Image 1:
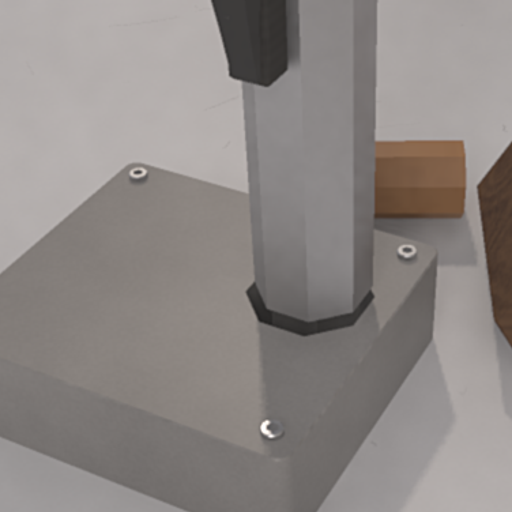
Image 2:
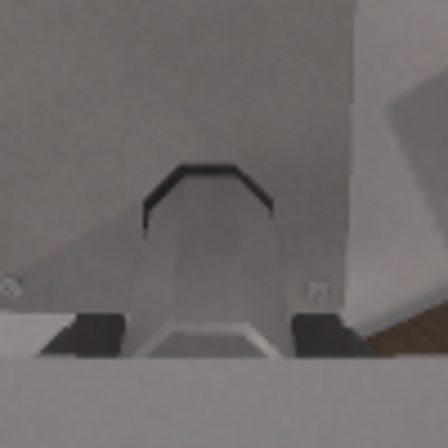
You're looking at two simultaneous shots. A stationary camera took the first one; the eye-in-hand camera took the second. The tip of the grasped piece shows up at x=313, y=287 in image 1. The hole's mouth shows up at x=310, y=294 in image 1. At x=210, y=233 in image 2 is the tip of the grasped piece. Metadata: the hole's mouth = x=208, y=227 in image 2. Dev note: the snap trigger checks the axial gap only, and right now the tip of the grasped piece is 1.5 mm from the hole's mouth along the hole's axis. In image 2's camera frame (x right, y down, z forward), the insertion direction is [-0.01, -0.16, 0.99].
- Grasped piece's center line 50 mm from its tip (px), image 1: x=307, y=52
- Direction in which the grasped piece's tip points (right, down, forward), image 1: [0.01, 0.76, 0.65]
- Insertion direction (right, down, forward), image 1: [0.00, 0.76, 0.65]
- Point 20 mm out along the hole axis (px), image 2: x=207, y=263
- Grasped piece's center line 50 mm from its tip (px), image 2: x=208, y=342
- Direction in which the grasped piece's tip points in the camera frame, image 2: [-0.01, -0.16, 0.99]
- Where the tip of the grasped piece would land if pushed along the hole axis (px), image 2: x=210, y=230
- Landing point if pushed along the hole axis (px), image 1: x=313, y=293
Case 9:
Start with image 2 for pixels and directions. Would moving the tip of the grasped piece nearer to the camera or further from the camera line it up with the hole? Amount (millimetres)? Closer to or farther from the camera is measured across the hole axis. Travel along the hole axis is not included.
Nearer, 0.6 mm
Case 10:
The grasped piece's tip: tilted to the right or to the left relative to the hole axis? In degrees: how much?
0°
